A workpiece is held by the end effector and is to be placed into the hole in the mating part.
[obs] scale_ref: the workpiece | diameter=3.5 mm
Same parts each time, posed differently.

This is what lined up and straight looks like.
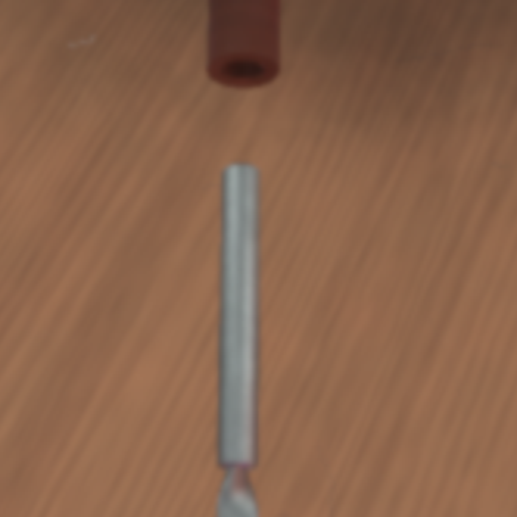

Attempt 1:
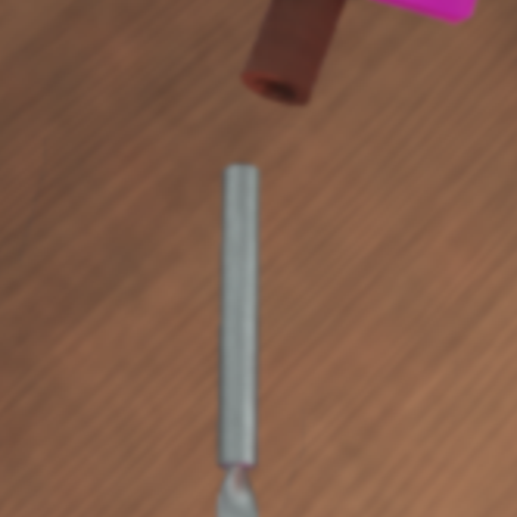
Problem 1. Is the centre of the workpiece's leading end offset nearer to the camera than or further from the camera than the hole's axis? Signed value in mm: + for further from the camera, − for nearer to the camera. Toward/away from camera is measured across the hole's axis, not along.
-2.1
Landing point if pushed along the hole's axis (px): (274, 80)

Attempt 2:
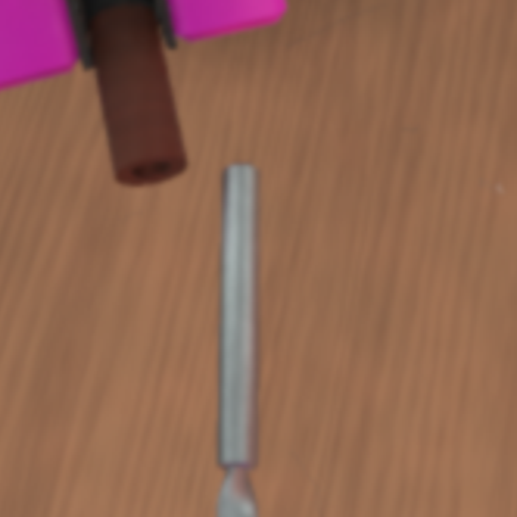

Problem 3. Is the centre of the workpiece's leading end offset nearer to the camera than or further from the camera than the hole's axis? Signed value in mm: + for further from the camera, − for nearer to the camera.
-1.3
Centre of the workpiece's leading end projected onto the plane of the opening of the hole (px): (236, 147)
